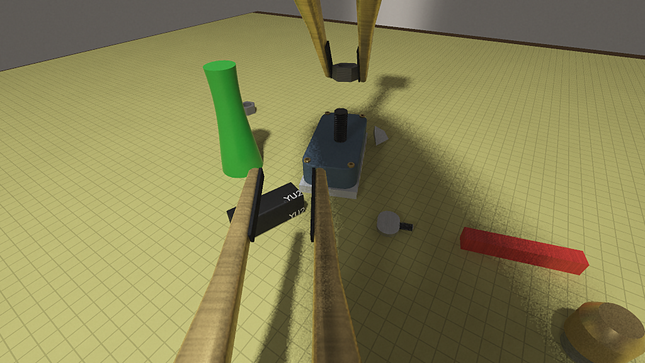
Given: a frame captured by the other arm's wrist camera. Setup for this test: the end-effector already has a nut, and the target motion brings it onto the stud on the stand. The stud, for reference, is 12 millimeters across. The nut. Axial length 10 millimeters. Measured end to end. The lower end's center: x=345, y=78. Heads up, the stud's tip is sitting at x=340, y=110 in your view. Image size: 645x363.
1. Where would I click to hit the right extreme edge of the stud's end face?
x=347, y=110

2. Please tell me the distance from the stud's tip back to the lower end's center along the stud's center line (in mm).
26.4

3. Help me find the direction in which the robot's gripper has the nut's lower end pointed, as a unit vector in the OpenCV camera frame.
[0.03, 0.84, 0.55]

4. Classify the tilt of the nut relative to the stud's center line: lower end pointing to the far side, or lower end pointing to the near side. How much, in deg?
6 deg to the near side

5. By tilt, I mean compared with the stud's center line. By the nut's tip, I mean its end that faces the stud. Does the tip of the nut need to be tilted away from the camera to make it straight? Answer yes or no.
yes

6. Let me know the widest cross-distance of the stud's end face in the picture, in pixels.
14

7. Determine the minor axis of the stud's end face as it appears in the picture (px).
6

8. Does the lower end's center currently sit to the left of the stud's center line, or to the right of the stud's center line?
right

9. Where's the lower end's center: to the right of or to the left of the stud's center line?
right

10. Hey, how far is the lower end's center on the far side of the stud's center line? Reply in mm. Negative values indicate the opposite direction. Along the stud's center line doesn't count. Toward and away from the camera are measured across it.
2.3

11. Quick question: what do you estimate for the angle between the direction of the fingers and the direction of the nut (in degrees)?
38

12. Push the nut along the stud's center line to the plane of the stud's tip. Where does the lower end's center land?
x=344, y=109
